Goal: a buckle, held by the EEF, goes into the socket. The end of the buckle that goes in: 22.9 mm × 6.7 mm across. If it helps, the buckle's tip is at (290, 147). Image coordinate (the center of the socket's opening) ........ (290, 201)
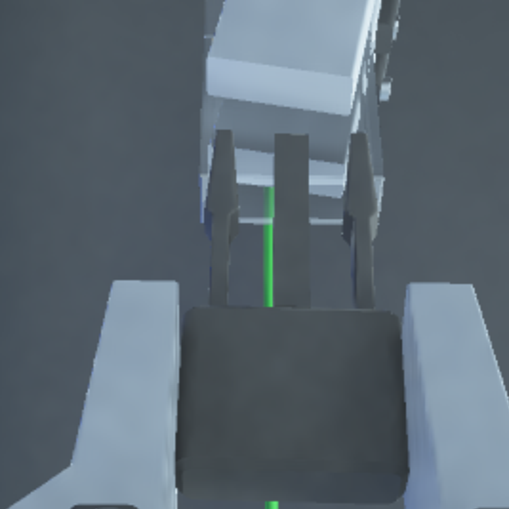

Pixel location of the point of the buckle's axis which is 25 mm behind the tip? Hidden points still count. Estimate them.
(290, 296)

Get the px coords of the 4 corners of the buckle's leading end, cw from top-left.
(216, 129), (367, 132), (363, 164), (216, 161)

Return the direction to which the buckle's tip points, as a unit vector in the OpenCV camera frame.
[0.03, -0.79, 0.61]

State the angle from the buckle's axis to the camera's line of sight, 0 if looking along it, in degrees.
49.0

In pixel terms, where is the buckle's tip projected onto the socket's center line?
(290, 217)

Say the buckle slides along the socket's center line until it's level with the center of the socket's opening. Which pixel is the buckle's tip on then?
(290, 131)

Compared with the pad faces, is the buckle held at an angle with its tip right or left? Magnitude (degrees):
1.0° right

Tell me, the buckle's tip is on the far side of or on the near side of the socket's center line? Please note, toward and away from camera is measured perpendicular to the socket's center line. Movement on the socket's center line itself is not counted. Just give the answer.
Near side

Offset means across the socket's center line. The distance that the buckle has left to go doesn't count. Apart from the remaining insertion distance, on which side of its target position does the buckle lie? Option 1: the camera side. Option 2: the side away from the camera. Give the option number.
1

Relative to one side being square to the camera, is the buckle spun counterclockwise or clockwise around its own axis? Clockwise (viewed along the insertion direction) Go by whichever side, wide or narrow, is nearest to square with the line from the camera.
Clockwise

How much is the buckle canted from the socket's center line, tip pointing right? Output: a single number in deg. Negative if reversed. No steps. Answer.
1.2

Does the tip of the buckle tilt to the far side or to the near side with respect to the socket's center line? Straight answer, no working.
Near side

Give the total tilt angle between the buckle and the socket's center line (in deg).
3.8
